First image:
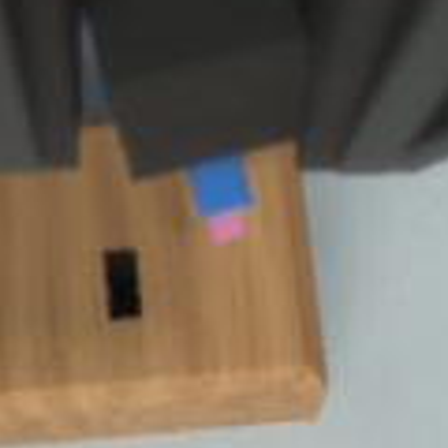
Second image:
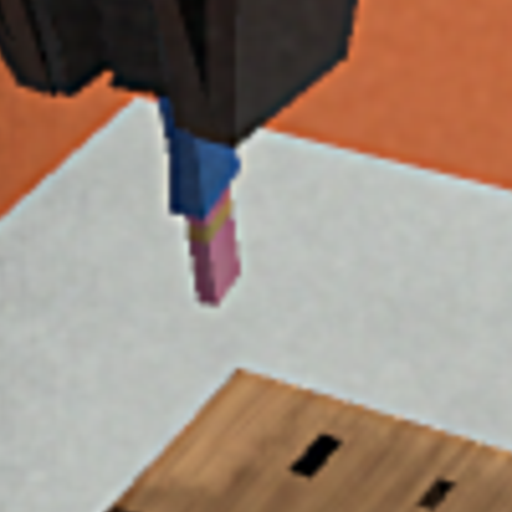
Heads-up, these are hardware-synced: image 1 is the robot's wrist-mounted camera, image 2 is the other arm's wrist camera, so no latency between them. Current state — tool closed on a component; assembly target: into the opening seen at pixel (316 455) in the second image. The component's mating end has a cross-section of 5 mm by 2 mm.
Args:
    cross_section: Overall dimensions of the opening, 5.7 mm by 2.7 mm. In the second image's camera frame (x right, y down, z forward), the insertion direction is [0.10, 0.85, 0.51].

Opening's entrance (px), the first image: (122, 284)
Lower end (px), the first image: (219, 205)
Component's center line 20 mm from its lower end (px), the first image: (203, 101)
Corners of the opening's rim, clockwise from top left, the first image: (102, 250), (136, 247), (142, 318), (108, 321)
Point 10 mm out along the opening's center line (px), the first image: (115, 250)
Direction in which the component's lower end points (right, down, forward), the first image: [0.10, 0.34, 0.93]
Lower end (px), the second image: (219, 288)
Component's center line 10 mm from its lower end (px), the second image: (207, 200)
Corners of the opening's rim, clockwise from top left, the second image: (320, 432), (344, 440), (312, 478), (287, 470)
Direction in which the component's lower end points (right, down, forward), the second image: [0.06, 0.84, 0.54]
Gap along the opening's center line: 17.4 mm
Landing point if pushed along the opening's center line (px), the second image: (245, 435)
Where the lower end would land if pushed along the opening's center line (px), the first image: (218, 270)

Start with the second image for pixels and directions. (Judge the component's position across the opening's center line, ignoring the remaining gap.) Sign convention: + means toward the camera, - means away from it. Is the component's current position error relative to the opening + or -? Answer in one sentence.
The error is -.

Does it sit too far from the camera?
Yes.

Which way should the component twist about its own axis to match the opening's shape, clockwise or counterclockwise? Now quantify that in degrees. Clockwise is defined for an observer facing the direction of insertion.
8.5 degrees clockwise

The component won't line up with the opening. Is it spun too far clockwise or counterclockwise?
It's spun 8.5° too far counterclockwise.

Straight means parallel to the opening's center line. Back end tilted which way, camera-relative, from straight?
Toward the camera.

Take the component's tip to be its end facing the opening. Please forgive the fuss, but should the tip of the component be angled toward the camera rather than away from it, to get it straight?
Yes
